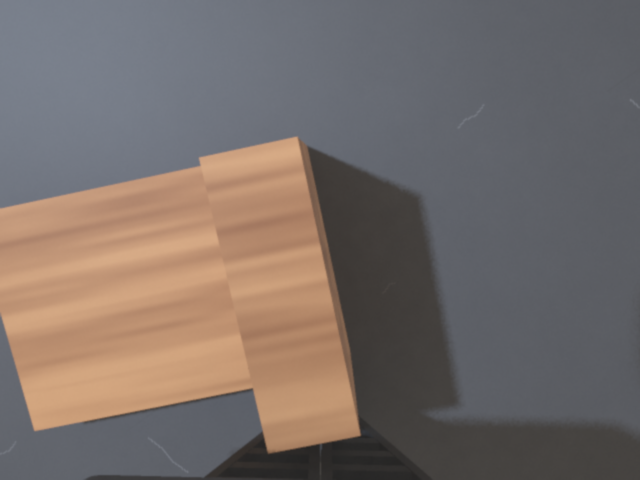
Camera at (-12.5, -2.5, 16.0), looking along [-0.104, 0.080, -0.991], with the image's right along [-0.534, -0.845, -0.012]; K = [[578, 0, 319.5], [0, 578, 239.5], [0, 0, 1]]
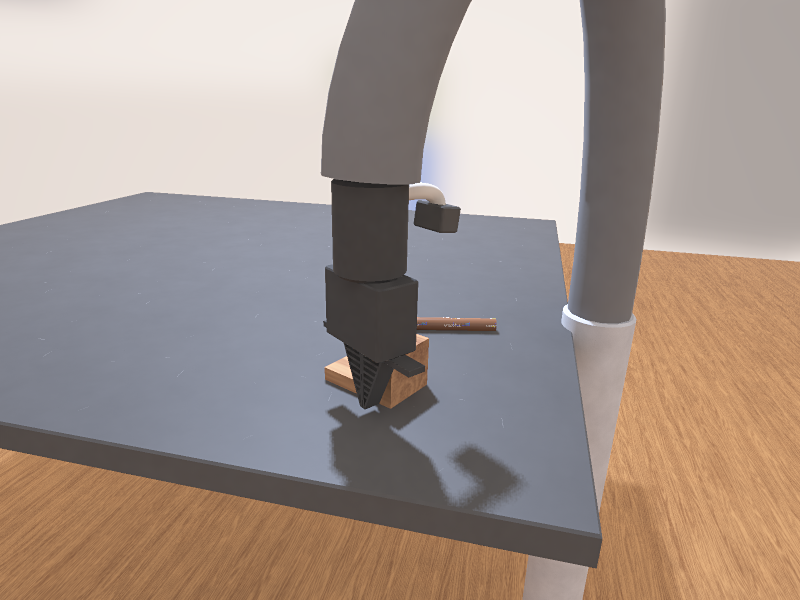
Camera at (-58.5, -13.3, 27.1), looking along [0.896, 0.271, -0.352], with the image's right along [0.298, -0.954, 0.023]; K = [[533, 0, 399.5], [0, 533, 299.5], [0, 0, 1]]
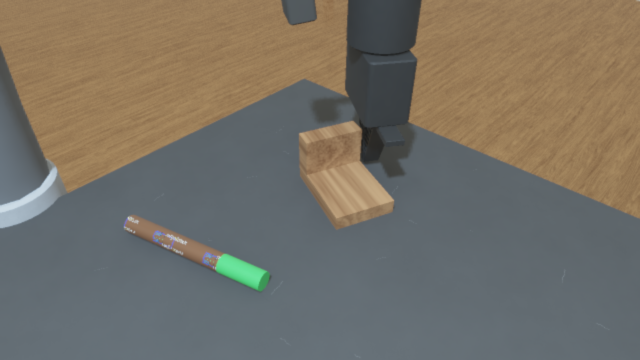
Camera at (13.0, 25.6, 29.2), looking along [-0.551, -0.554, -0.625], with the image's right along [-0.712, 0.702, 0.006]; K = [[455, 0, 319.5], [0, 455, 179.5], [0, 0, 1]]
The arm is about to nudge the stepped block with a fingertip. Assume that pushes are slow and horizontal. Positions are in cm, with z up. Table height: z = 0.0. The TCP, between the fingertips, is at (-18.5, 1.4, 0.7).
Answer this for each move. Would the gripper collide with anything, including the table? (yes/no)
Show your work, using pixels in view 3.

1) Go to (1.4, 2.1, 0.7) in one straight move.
Path of the gripper's tip: (369, 158) to (216, 262)
Height above the table: 0.7 cm to 0.7 cm
After 0.7 cm, a finger hits the stepped block at (361, 129).
Answer: yes
